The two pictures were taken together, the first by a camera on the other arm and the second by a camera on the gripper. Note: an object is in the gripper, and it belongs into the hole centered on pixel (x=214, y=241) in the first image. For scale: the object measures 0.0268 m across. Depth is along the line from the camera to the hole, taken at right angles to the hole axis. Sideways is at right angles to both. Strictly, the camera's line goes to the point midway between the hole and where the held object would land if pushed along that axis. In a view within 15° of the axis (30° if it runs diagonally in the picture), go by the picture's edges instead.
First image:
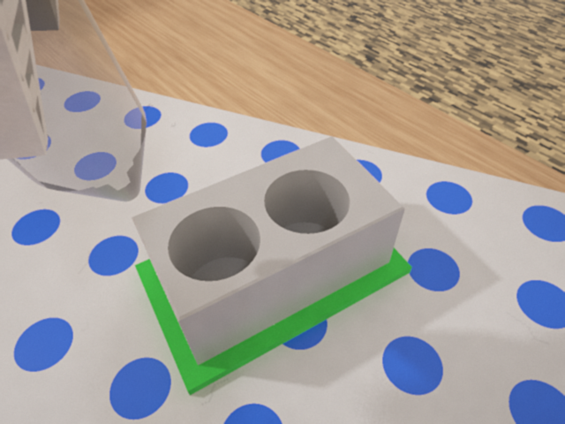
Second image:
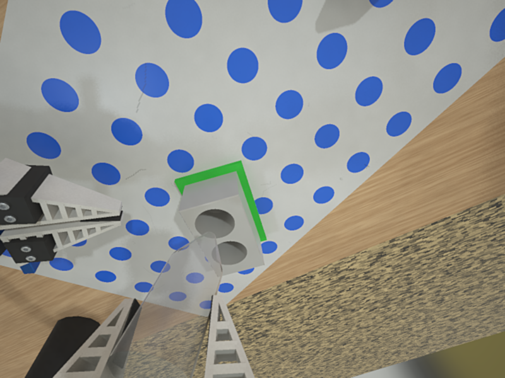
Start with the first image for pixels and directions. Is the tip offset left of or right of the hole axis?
left
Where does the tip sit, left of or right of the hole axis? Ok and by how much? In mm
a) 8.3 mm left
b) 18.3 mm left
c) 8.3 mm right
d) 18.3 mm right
b
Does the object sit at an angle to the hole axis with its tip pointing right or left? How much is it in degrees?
right, 8.0°
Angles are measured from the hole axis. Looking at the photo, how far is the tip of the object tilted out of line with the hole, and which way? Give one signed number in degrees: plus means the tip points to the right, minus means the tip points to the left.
8.0°
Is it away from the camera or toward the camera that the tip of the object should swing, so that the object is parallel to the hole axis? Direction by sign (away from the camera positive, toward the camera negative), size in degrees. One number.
-12.4
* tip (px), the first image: (127, 190)
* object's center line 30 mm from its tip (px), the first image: (68, 116)
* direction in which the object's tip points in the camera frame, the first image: [0.07, 0.43, 0.90]
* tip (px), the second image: (210, 236)
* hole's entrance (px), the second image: (215, 224)
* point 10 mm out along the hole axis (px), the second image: (214, 234)
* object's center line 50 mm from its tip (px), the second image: (172, 321)
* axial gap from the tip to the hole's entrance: 29.6 mm
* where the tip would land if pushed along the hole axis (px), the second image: (212, 204)
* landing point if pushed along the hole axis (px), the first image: (155, 255)
